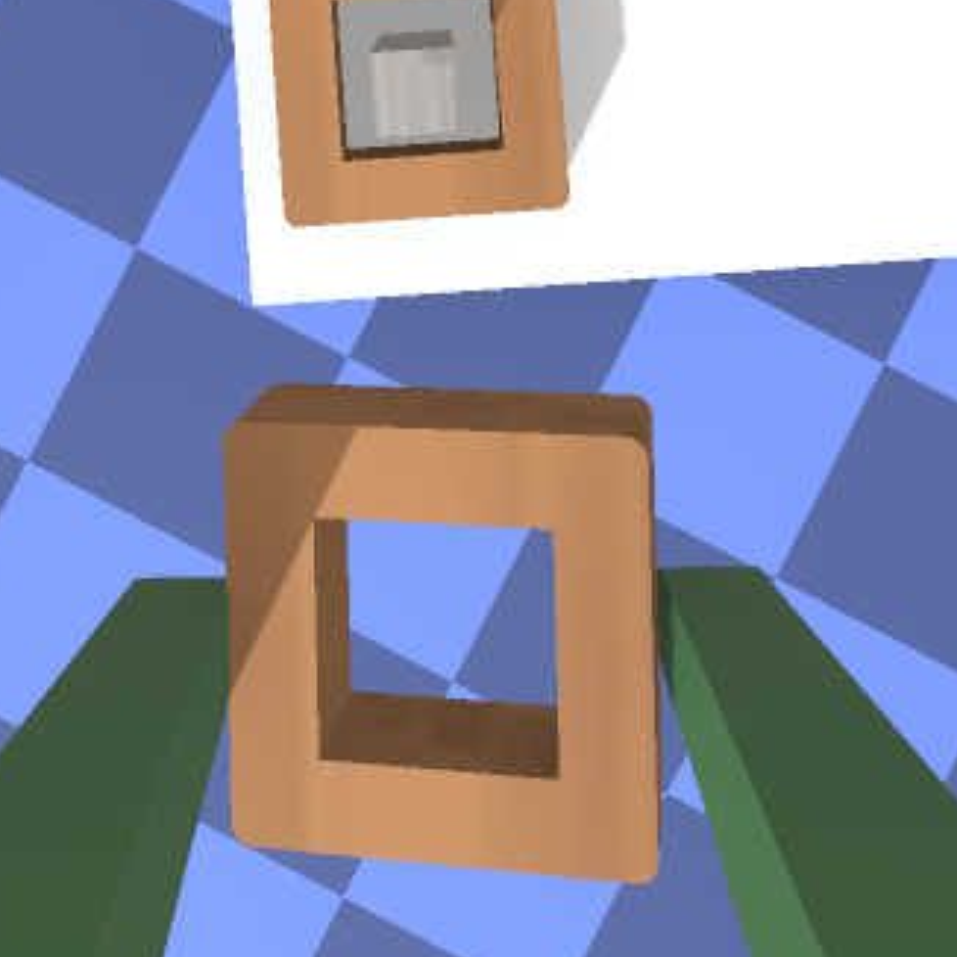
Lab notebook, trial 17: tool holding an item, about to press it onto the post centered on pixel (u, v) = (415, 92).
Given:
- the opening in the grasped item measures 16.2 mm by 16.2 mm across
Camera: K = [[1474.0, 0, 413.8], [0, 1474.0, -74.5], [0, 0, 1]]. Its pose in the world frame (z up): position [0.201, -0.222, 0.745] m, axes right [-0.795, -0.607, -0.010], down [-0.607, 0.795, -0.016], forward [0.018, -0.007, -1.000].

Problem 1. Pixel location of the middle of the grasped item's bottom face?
(457, 586)

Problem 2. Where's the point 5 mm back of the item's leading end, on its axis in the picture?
(445, 617)

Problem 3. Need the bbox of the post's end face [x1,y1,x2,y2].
[370, 46, 461, 137]

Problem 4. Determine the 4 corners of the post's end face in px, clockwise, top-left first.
(370, 52), (454, 46), (461, 131), (376, 137)

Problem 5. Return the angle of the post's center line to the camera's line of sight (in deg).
6 deg

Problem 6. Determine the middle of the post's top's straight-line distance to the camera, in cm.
13.0 cm

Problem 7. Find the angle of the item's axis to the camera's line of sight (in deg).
25 deg

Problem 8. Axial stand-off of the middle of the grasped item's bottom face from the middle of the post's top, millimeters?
Unclear from nearly end-on: probably 19 to 33 mm. A side view would settle it.

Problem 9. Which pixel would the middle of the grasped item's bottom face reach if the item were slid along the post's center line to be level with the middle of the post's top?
(452, 477)

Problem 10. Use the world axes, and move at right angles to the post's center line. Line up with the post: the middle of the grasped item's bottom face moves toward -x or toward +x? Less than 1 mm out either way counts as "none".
+x

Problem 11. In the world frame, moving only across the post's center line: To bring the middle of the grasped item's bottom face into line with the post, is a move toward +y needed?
no

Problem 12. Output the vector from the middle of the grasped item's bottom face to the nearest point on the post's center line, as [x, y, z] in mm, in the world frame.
[22.9, -24.7, 0.0]

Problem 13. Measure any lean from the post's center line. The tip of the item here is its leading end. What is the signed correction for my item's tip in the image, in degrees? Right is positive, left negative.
-10°

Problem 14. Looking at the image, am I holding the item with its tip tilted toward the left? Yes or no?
No

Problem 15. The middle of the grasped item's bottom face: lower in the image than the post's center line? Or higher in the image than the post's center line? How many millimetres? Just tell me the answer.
lower, 33.5 mm

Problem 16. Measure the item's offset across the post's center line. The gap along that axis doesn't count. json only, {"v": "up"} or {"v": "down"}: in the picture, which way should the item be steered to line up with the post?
{"v": "up"}

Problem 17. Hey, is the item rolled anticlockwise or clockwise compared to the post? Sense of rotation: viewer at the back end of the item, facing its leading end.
clockwise

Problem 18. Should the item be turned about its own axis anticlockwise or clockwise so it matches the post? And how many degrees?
anticlockwise, 3 deg

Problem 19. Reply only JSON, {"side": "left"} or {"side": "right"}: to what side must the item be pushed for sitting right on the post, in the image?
{"side": "left"}

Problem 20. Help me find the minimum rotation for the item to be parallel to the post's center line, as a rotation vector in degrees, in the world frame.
[7, -8, 0]

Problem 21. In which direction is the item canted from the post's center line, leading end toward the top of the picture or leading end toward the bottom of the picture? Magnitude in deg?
0 deg
